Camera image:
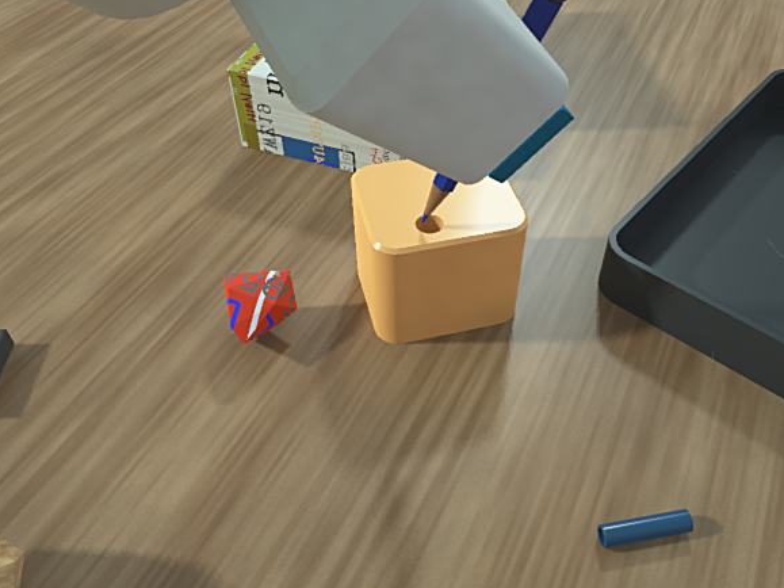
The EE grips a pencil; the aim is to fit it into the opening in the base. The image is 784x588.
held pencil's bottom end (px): [422, 221]
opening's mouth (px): [429, 223]
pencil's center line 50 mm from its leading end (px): [491, 100]
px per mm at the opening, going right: 3.1
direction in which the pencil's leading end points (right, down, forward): [-0.40, 0.60, 0.69]
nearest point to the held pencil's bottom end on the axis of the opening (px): [429, 218]
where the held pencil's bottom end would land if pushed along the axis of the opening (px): [422, 226]
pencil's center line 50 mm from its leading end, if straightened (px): [423, 82]
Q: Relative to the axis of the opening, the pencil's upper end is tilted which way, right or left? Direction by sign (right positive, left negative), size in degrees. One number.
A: 22
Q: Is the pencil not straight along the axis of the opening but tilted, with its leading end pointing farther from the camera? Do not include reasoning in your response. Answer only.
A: yes
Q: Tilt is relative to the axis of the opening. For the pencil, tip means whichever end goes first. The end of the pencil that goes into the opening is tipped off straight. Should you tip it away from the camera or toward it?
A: toward
